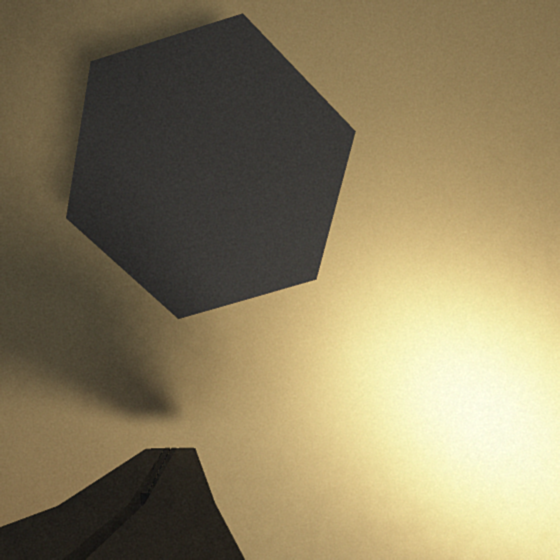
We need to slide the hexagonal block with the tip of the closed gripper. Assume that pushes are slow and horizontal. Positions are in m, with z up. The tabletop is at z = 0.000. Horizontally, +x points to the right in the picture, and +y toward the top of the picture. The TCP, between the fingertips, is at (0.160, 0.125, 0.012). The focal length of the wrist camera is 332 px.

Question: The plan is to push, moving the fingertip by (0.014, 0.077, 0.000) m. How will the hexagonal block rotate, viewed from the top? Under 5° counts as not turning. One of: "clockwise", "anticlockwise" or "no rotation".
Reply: no rotation

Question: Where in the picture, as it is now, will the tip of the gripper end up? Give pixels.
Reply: (205, 224)

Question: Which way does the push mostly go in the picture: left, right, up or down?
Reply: up
